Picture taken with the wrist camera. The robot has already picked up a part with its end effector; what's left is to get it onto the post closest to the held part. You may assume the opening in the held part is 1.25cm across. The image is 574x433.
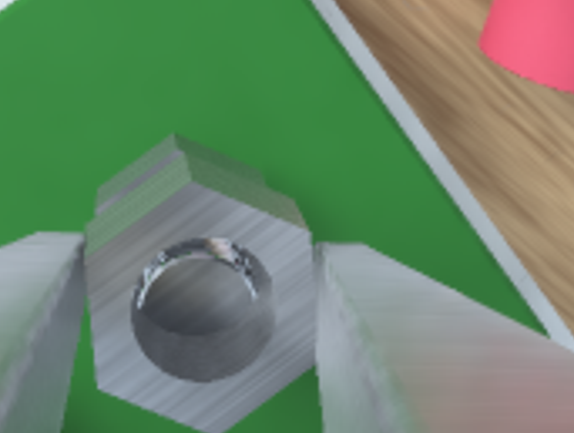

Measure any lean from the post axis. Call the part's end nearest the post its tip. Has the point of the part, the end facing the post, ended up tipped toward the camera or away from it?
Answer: Toward the camera
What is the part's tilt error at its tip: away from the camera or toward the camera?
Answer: The tip is off by 3° toward the camera.
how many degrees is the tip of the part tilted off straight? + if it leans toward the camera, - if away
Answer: +3°
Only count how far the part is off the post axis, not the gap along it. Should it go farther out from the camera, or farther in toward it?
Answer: Farther out from the camera, 4.8 mm.
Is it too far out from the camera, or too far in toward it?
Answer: Too far in toward the camera, 4.8 mm.
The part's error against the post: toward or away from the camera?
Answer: Toward
